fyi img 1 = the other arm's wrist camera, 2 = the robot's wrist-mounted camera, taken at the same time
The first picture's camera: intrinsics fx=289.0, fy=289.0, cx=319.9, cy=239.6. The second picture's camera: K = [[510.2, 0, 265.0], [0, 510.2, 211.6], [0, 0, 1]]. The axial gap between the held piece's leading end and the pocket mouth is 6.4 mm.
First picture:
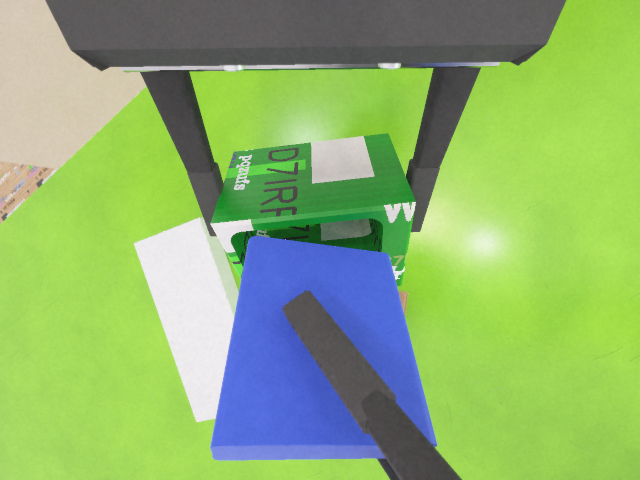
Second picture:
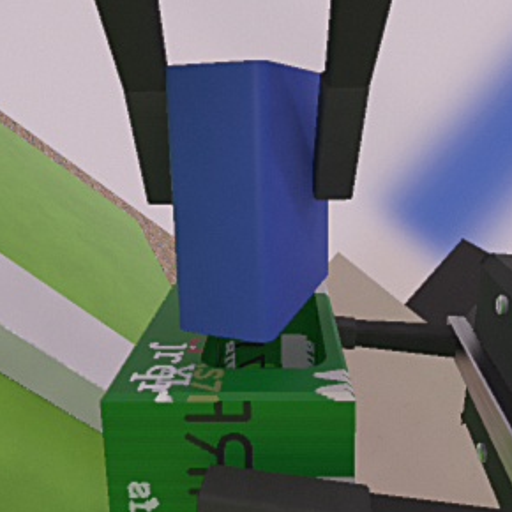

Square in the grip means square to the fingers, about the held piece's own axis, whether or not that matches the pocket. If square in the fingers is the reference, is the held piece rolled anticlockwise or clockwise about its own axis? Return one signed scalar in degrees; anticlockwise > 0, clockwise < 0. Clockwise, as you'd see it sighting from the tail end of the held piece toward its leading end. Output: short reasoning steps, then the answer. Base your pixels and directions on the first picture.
Across its leading end, its midline runs from (247, 256) to (380, 272)
Square in the fingers, that would run from (251, 273) to (385, 255)
So it's rolled about 23° clockwise
Final answer: -23
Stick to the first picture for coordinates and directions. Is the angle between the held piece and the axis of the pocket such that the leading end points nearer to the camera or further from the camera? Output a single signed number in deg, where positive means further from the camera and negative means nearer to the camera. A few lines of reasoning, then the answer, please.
If it were straight, the held piece would be seen about 52° from end-on
It's seen about 52° from end-on
Its tail end leans 52 - 52 = 0°
Final answer: 0
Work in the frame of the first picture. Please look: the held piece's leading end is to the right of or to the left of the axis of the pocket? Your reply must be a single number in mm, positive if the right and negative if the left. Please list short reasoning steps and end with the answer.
Leading end at (316, 264), pocket at (309, 251)
Gap along the axis ≈ 6.4 mm
Pushed straight in, it lands at (316, 251)
Its miss has a component of 6.9 px to the right
Scale that way ≈ 2.66 px/mm
Offset = 6.9 / 2.66 = 2.6 mm
Final answer: +2.6
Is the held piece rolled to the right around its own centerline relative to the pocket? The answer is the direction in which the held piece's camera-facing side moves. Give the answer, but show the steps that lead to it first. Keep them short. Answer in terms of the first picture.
Across its leading end, its midline runs from (247, 256) to (380, 272)
Matched to the pocket, that would run from (250, 271) to (385, 258)
So it's rolled about 20° to the right
Final answer: yes
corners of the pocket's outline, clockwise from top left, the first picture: (226, 233), (383, 216), (380, 266), (249, 278)
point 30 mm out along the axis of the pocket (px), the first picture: (310, 325)
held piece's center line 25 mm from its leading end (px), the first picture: (318, 330)
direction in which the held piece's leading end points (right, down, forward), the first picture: [-0.03, -0.73, 0.68]
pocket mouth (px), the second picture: (266, 316)
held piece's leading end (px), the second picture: (263, 297)
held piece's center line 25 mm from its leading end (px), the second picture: (261, 199)
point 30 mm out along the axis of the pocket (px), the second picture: (263, 203)
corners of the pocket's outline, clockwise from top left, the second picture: (225, 283), (313, 282), (328, 368), (196, 368)
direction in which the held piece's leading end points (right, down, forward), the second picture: [0.02, 0.98, 0.19]
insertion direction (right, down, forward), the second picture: [0.02, 0.98, 0.19]
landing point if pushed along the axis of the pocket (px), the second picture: (264, 320)
